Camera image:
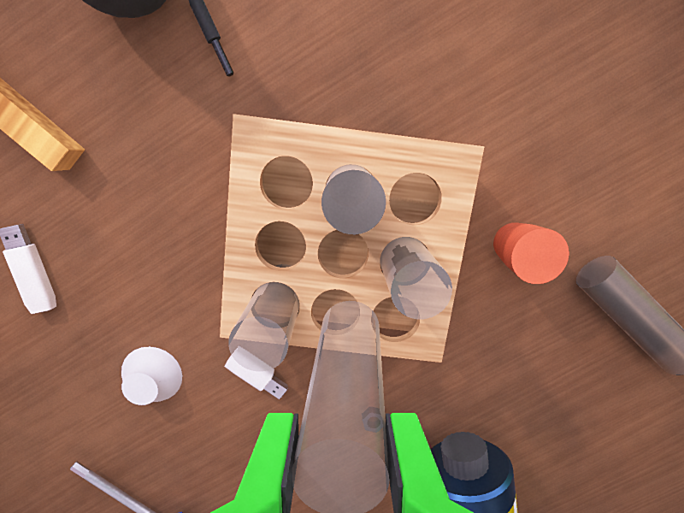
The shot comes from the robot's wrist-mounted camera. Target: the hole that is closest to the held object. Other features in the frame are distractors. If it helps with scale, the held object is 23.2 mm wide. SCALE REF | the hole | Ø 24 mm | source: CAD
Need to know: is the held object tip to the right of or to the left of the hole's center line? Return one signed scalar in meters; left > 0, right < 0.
-0.0067

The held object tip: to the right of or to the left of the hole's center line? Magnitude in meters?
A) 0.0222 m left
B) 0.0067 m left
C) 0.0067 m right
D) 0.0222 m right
C

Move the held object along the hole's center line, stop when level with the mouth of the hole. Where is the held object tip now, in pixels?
(349, 298)

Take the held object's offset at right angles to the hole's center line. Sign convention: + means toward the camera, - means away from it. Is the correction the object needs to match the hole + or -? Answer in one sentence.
The correction is -.

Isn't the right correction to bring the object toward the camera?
No

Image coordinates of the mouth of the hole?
(335, 312)

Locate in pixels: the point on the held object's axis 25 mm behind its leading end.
(348, 358)

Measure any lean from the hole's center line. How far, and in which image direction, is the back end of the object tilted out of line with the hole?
3° to the left

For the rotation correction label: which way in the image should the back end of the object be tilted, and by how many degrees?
Right, 3°

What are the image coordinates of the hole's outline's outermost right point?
(360, 312)

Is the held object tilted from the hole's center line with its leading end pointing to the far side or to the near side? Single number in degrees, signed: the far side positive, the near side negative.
-4

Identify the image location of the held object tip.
(350, 325)
